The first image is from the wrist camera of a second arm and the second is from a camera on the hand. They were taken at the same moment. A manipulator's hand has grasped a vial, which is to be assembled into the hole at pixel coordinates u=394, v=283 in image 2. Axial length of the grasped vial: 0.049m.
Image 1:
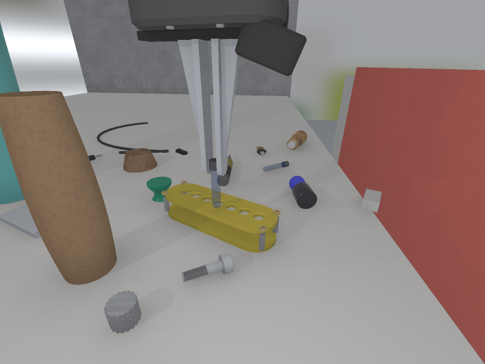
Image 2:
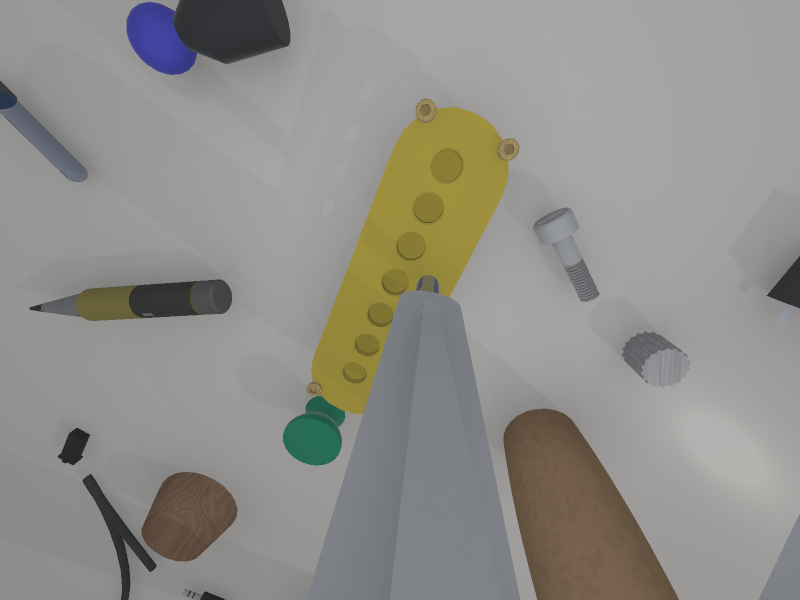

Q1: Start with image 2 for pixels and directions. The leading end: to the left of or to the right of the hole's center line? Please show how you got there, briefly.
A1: Leading end at (428, 283), hole at (394, 283)
Gap along the axis ≈ 2.2 mm
Pushed straight in, it lands at (428, 281)
Its miss has a component of 32.4 px to the right
Scale that way ≈ 2.62 px/mm
Offset = 32.4 / 2.62 = 12.4 mm
Answer: Right
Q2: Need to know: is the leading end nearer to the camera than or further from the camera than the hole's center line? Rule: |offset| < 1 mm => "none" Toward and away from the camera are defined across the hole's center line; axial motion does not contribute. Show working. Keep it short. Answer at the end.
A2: Image 2: leading end at (428, 283), hole at (394, 283)
Image 1: leading end at (216, 207), hole at (218, 202)
Let g be the gap along the axis, d the offset away from image 2's camera, and s the offset to the right in image 2
s ≈ 12.4 mm
In image 2 it looks -4.4 mm out along the axis: 0.32 g + 0.94 d - 0.14 s = -4.4
In image 1 it looks -4.7 mm out along the axis: 0.86 g + 0.22 d - 0.46 s = -4.7
Solving: g = 2.1 mm, d = -3.5 mm
Answer: Nearer
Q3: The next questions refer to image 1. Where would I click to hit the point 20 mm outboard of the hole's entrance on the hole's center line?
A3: (218, 184)
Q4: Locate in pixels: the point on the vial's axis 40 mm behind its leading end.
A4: (215, 169)
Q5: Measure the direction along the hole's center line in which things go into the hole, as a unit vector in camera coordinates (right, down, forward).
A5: [-0.01, 0.90, 0.44]
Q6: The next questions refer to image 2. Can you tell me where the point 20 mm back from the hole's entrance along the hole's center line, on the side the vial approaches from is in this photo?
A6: (387, 301)
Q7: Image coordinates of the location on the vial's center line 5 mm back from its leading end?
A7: (427, 287)
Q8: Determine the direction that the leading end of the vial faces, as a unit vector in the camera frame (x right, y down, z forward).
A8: [0.10, -0.35, 0.93]
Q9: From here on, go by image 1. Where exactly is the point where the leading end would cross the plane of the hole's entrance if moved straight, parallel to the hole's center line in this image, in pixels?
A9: (216, 209)
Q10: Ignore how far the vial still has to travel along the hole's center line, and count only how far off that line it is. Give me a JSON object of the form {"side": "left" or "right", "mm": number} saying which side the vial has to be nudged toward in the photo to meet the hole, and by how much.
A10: {"side": "right", "mm": 2.2}
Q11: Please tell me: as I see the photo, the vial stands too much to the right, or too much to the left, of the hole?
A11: Too much to the left
